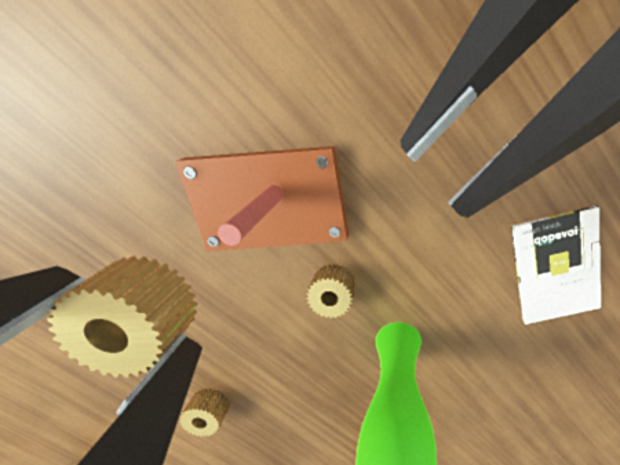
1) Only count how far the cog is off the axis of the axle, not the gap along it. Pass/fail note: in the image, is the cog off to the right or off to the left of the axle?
Off to the left
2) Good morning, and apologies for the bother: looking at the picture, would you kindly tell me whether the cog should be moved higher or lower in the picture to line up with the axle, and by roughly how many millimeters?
Higher, by 2.6 mm
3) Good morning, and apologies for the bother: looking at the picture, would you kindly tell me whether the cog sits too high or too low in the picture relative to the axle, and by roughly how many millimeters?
Too low, by 2.6 mm
